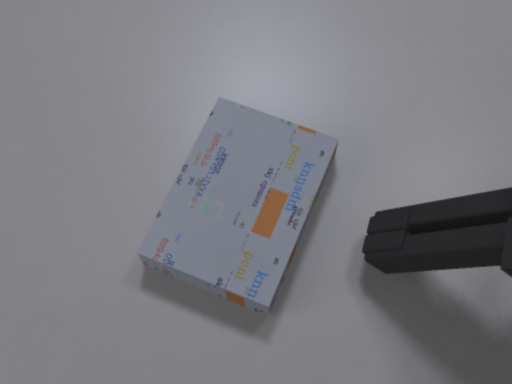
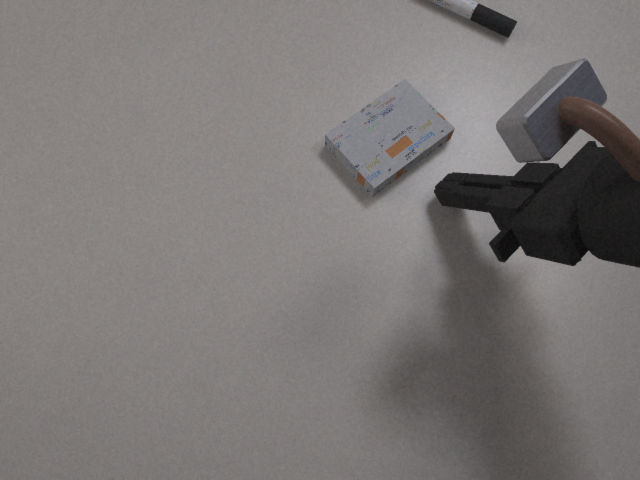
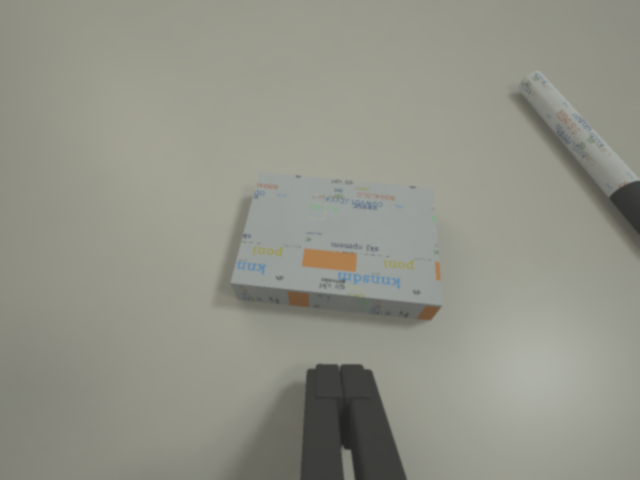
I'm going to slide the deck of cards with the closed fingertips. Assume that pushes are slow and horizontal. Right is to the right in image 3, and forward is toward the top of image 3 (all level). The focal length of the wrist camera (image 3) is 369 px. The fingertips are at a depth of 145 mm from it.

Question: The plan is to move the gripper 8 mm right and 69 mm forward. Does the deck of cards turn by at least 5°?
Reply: Yes.

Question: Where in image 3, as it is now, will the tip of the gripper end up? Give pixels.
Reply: (352, 240)

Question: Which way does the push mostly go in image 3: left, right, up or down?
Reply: up

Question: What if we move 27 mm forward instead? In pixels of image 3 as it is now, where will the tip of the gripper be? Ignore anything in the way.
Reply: (337, 321)

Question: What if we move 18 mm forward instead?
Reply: (337, 341)

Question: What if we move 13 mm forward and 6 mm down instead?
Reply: (337, 358)
